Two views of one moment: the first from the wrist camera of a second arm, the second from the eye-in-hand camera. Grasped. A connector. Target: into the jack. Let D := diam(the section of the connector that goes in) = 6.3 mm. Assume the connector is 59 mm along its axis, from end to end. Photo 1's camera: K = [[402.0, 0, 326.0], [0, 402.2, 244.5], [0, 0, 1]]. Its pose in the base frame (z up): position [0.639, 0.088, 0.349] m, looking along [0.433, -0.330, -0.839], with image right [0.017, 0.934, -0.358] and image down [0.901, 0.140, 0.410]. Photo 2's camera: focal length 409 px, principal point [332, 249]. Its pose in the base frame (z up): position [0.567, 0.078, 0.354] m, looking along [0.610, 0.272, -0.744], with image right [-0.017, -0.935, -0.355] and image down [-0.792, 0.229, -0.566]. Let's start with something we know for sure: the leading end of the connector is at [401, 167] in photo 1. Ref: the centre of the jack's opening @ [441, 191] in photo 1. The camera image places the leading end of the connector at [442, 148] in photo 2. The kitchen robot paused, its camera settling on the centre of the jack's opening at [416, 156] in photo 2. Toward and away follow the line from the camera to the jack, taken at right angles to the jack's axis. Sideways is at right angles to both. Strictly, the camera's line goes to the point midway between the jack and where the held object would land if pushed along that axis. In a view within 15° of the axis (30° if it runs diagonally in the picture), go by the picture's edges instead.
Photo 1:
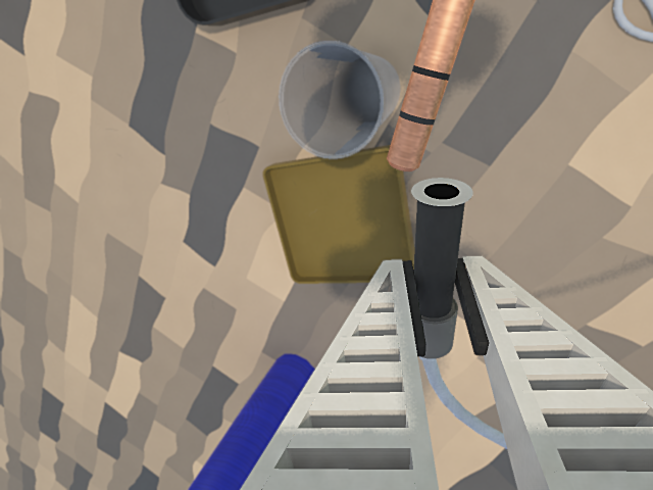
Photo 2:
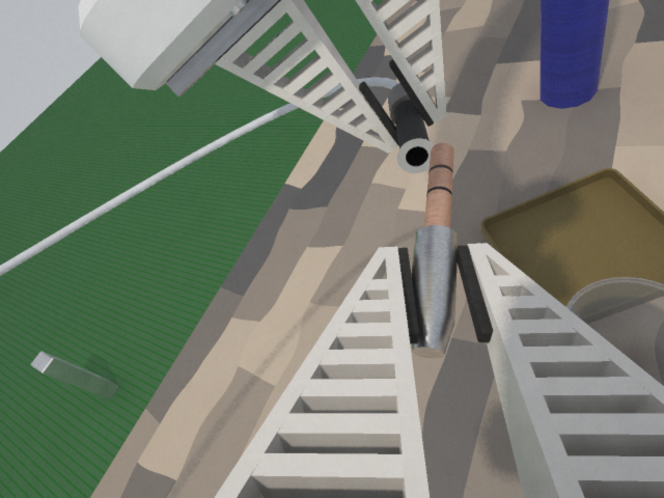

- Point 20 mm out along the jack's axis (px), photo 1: [450, 87]
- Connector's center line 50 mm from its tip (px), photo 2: [431, 312]
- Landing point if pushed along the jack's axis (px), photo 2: [439, 138]
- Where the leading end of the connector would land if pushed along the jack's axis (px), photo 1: [400, 196]
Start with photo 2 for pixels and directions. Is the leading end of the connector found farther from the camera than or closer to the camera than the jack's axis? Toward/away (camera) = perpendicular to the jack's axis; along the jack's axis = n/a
Closer
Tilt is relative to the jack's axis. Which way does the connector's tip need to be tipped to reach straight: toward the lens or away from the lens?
Away from the lens, by 12°.
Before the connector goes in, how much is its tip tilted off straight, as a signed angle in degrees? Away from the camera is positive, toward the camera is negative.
-12°
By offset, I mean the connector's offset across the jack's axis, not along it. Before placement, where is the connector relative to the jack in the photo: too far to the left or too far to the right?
It's too far to the right.
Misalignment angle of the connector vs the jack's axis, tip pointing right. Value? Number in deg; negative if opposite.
14
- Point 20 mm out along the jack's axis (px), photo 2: [425, 194]
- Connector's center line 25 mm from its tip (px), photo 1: [447, 19]
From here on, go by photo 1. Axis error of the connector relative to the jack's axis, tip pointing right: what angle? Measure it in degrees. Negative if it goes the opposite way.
-15
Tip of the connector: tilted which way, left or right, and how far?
15° to the left
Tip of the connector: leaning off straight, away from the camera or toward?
Toward
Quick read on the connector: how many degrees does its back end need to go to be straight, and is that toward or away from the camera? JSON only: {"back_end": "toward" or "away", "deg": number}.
{"back_end": "toward", "deg": 10}
